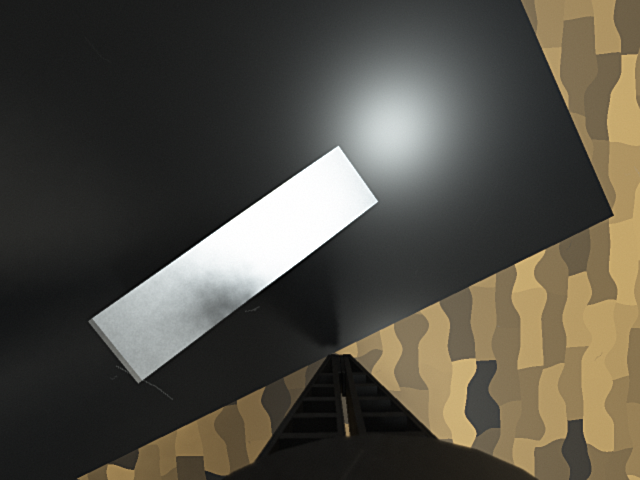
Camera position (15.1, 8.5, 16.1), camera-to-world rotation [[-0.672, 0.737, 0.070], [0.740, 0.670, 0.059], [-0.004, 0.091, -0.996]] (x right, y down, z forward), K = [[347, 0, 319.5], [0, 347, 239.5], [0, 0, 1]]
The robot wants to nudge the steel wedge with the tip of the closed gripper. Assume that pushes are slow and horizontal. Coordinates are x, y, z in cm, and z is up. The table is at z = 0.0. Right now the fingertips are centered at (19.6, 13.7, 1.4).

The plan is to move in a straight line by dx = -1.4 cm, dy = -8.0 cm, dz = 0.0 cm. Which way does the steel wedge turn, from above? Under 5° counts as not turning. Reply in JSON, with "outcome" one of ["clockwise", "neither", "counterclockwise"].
{"outcome": "counterclockwise"}

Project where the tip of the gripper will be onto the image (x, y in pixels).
(222, 219)

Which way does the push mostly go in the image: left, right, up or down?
up

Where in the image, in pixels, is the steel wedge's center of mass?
(218, 276)

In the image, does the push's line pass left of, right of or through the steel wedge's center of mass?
Right of it

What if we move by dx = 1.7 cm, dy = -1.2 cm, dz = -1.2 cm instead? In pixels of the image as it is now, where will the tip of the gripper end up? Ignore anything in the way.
(295, 364)

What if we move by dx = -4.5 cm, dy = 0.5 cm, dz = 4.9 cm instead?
(466, 342)

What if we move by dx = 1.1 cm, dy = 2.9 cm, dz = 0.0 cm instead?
(371, 425)
